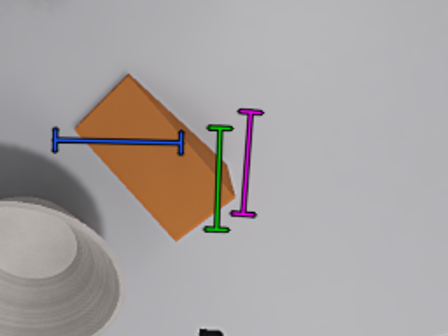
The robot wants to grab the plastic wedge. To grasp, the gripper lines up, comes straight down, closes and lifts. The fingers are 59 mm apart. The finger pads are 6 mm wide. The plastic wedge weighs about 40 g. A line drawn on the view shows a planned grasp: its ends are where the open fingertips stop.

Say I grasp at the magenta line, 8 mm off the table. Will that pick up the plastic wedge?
No
